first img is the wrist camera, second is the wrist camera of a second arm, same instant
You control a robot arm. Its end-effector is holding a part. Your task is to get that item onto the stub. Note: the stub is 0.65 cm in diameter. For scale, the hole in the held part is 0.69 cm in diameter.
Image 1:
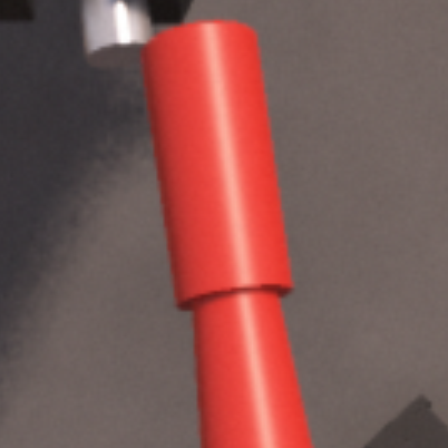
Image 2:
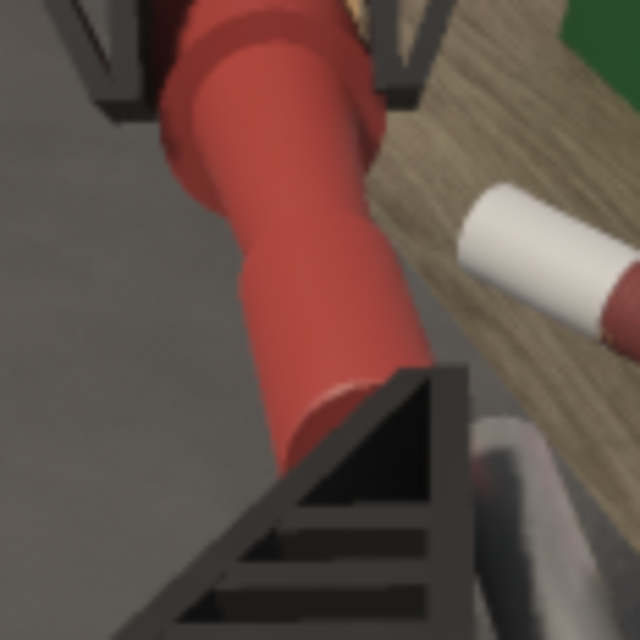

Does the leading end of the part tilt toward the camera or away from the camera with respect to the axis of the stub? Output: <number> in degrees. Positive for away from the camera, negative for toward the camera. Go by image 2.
0
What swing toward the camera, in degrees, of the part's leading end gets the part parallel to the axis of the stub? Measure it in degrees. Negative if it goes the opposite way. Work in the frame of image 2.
0
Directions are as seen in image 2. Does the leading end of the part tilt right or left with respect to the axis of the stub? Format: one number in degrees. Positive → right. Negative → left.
0
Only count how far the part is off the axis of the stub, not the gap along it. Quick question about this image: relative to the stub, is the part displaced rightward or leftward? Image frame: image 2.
It's displaced leftward.
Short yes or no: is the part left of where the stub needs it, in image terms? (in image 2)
Yes
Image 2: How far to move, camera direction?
2.6 mm away from the camera.
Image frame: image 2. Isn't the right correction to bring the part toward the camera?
No
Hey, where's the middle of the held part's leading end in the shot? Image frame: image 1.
(198, 43)
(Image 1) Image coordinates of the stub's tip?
(120, 55)
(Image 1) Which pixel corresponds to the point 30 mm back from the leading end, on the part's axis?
(243, 360)
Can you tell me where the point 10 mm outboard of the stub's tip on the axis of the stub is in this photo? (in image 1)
(135, 160)
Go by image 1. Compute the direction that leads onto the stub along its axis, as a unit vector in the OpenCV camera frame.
[-0.14, -0.99, 0.00]
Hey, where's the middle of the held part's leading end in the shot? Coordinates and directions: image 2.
(372, 463)
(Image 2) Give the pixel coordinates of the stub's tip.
(496, 463)
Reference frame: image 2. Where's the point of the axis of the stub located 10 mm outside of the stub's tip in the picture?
(466, 382)
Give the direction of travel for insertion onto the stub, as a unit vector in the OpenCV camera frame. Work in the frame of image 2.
[0.17, 0.49, -0.86]
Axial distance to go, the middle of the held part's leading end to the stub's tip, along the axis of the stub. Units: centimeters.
0.02 cm
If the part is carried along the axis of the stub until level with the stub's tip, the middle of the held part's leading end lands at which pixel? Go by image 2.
(373, 465)
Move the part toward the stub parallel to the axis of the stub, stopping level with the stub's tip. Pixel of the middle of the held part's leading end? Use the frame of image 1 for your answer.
(197, 41)
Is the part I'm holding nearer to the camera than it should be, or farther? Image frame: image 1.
It's nearer than it should be.
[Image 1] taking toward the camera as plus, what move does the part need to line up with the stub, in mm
-0.8 mm
